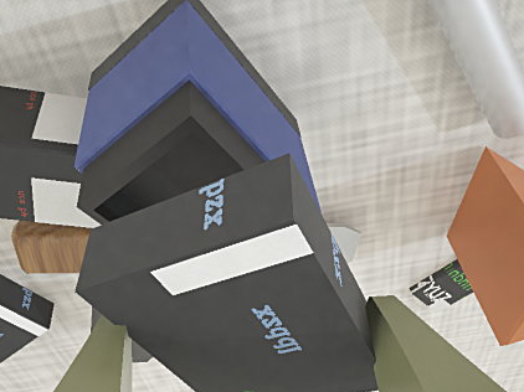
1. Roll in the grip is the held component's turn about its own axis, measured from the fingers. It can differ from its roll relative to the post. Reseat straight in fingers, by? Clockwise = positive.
+29°
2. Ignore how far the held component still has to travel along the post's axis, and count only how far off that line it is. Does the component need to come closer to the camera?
No.
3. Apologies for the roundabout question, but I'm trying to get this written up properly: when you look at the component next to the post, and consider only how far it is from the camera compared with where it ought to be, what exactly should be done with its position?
Move it farther from the camera
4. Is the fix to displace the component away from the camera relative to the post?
Yes
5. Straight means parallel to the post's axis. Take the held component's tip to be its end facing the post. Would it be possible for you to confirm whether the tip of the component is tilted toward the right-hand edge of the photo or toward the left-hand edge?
It is tilted toward the right-hand edge.
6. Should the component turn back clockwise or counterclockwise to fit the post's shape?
counterclockwise
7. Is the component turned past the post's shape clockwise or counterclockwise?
clockwise
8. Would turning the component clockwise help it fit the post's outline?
No.
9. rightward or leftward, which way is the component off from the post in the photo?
rightward
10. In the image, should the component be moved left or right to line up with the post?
Left
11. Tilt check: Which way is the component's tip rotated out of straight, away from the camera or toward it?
The tip is rotated 3° toward the camera.
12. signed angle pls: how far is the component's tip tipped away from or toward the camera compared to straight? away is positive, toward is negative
-3°
